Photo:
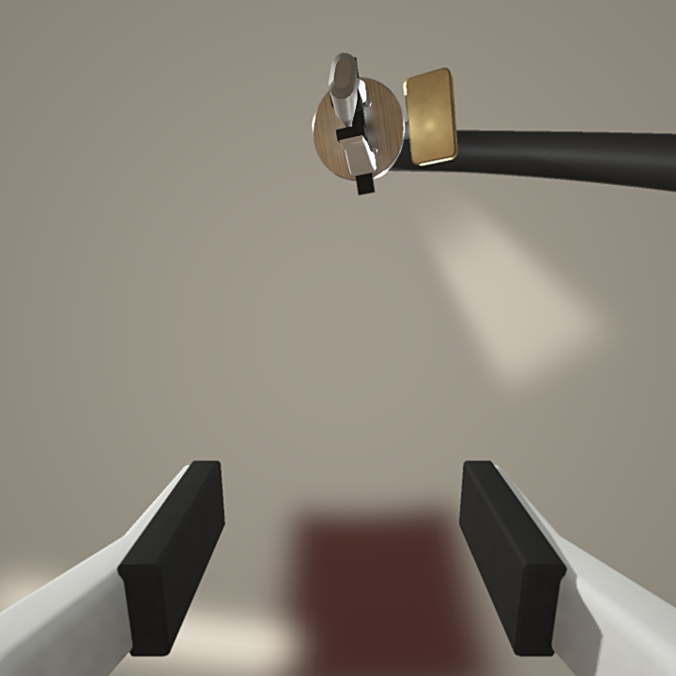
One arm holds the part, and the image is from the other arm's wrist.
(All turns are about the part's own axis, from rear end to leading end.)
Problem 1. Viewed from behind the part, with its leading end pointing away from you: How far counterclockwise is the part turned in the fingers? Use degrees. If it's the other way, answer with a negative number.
22

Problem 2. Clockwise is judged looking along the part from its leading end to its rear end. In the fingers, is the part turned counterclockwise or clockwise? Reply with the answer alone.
clockwise
